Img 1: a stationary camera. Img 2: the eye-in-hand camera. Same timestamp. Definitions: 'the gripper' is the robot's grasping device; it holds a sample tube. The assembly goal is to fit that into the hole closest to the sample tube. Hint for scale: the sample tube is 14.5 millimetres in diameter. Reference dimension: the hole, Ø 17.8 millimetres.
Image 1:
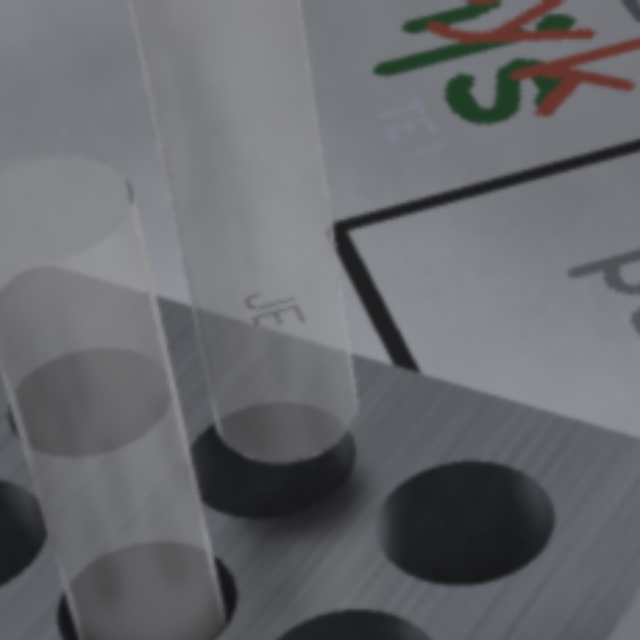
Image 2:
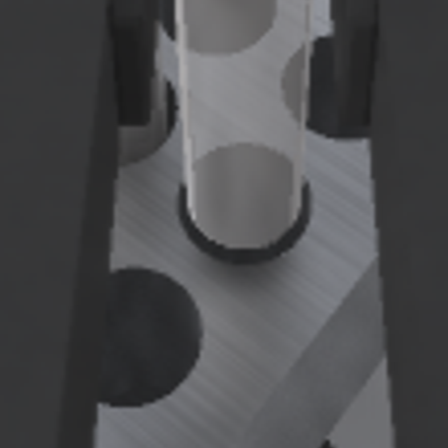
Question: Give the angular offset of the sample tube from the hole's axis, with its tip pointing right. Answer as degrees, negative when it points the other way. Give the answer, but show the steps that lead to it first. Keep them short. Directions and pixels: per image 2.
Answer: Tip at (244, 200)
30 mm back along its center line: (244, 66)
If it were straight, that would be at (244, 66)
The difference has a component of 0.0 px left
At about 8.99 px/mm, that's 0.0 / 8.99 = 0.0 mm
Its upper end leans asin(0.0 / 30) = 0° that way
Answer: 0

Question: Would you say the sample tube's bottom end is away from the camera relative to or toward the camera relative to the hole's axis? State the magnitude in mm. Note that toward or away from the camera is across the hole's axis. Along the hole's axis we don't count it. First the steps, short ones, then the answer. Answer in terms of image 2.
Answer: Image 2: tip at (244, 200), hole at (244, 201)
Image 1: tip at (287, 419), hole at (270, 459)
Let g be the gap along the axis, d the offset away from image 2's camera, and s the offset to the right in image 2
s ≈ -0.1 mm
In image 2 it looks 0.2 mm out along the axis: 0.48 g + 0.88 d = 0.2
In image 1 it looks 3.6 mm out along the axis: 0.75 g + 0.01 d + 0.66 s = 3.6
Solving: g = 4.9 mm, d = -2.5 mm
Answer: Toward, 2.5 mm
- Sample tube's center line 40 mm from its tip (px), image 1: (228, 79)
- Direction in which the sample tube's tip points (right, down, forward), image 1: [0.10, 0.67, 0.73]
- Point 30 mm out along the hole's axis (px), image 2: (244, 72)
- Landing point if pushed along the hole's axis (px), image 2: (244, 219)
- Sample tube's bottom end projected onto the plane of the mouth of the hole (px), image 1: (294, 455)
